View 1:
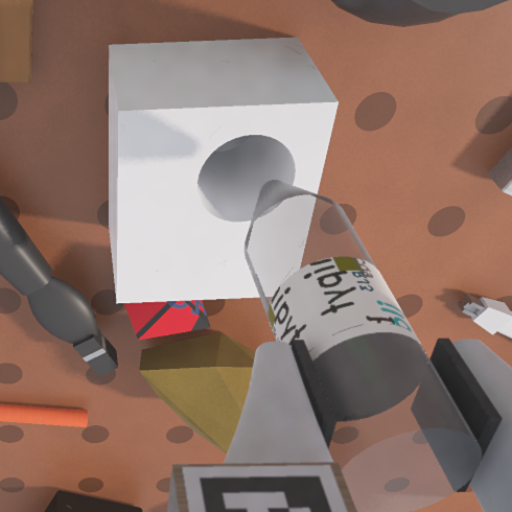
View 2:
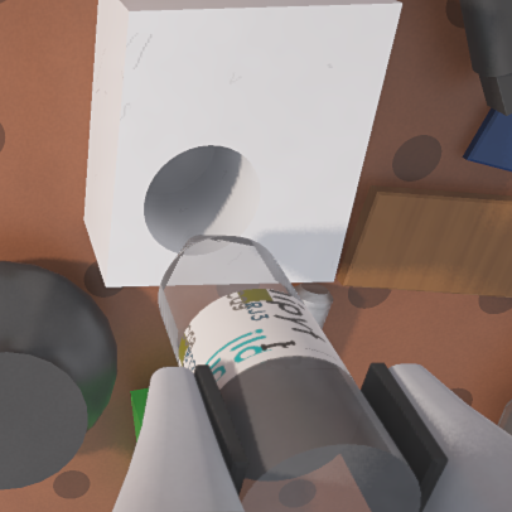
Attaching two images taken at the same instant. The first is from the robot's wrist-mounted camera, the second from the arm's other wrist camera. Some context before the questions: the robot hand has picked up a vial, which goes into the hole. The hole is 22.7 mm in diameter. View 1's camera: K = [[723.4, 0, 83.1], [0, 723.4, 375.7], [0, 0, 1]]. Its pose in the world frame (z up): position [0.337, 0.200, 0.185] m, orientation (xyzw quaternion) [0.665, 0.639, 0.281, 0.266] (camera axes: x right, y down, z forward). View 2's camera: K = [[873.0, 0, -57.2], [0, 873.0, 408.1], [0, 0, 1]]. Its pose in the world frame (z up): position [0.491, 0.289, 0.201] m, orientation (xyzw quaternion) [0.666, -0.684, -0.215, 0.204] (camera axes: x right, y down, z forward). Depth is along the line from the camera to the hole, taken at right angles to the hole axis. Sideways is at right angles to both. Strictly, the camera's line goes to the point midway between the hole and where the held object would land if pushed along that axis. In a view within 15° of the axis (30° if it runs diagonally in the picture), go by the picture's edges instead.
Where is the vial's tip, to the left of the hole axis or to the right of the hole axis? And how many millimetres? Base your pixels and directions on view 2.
Left, 4.8 mm
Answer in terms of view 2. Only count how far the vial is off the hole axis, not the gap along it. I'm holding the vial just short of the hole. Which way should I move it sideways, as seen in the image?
Right.
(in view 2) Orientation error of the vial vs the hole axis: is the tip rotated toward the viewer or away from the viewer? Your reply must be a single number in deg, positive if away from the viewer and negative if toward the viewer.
1
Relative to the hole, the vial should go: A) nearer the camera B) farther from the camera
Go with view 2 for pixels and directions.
A
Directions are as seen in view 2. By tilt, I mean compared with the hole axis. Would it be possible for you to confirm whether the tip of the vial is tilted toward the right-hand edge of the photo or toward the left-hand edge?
It is tilted toward the right-hand edge.
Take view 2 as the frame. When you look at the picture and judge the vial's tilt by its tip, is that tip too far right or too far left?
The tip is too far right.
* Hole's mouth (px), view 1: [246, 180]
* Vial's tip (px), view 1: [272, 190]
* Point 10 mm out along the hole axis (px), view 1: [254, 203]
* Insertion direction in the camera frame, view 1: [-0.03, -0.71, 0.70]
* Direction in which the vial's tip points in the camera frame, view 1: [-0.07, -0.71, 0.70]
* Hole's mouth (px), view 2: [201, 202]
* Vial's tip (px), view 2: [197, 247]
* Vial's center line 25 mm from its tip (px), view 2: [227, 309]
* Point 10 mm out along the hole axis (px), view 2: [214, 222]
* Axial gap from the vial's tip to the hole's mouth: 11.7 mm
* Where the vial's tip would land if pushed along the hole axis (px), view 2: [184, 223]
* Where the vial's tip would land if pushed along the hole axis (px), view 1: [261, 162]
